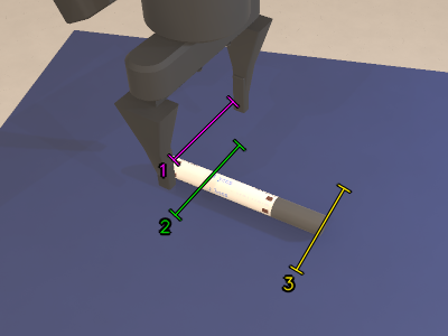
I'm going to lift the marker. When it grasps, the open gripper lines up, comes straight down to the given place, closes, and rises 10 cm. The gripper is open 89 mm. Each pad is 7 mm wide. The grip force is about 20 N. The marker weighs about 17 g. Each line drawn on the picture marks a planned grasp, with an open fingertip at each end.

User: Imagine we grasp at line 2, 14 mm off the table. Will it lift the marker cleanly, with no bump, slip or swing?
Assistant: No
